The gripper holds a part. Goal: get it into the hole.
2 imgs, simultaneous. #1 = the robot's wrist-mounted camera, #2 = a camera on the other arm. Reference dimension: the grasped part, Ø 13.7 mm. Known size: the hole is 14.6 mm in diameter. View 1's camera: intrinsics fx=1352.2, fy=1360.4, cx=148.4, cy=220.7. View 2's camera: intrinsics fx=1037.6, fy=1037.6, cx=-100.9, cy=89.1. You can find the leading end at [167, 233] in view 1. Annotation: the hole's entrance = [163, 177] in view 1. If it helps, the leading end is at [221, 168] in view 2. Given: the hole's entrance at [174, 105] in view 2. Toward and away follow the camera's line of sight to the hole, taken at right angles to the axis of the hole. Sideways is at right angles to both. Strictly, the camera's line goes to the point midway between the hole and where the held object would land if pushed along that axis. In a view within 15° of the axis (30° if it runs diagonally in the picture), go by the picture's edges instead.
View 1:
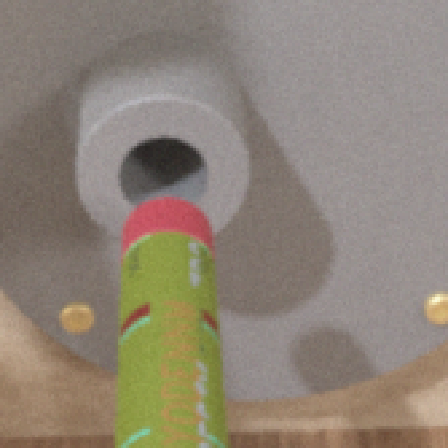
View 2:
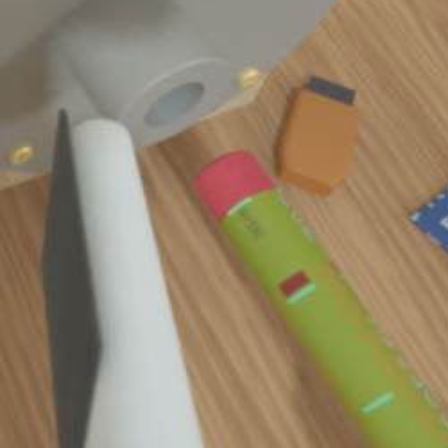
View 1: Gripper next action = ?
It's lined up and straight, so slide it straight in.
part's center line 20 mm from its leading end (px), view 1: [168, 308]
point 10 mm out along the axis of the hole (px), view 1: [164, 208]
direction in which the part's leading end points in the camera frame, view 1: [0.00, -0.51, 0.86]
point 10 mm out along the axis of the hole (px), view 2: [199, 140]
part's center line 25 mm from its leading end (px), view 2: [292, 269]
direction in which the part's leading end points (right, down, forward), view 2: [-0.38, -0.74, 0.55]
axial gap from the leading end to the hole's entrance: 17.7 mm
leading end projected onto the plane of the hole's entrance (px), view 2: [175, 104]
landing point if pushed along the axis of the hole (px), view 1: [165, 177]
